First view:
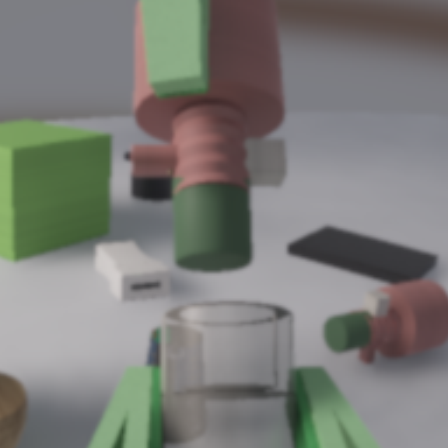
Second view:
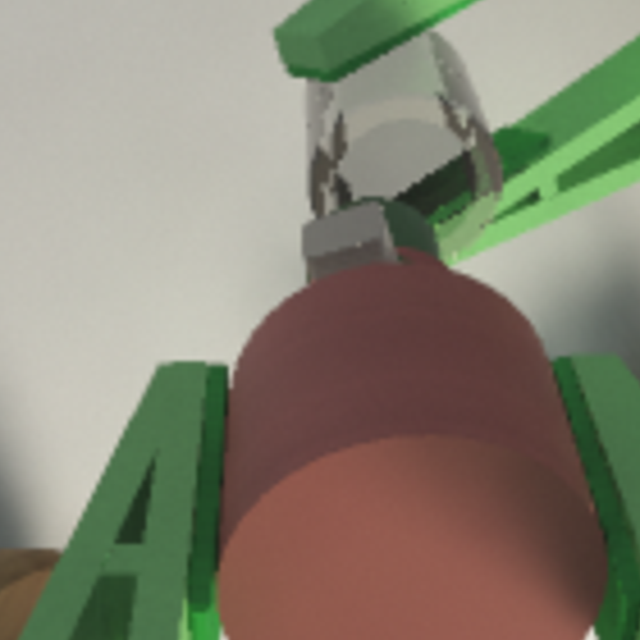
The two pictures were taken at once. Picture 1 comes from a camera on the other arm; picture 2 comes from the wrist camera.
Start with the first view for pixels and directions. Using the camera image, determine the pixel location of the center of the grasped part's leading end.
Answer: (213, 263)
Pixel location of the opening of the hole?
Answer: (227, 314)
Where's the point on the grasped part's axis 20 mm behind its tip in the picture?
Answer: (210, 144)
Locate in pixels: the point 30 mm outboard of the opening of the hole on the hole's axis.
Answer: (222, 126)
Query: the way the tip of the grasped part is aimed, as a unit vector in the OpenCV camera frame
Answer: [0.00, 0.99, -0.15]
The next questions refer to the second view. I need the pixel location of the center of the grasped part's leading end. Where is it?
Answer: (372, 254)
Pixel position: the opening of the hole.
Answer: (406, 186)
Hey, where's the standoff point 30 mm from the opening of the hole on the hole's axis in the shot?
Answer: (437, 348)
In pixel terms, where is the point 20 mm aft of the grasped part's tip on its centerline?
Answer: (387, 371)
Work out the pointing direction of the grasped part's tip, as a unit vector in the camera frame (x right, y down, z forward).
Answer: [0.04, -0.47, 0.88]
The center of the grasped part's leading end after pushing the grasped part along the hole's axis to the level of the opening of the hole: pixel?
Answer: (367, 212)
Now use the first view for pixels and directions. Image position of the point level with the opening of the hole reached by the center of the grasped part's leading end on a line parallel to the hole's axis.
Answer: (214, 320)
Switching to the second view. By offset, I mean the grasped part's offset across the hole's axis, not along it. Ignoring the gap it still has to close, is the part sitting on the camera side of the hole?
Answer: No
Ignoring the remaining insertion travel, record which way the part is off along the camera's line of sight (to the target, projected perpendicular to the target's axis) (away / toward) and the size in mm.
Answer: Away, 2 mm
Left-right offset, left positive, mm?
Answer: 4 mm
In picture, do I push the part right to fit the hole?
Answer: Yes
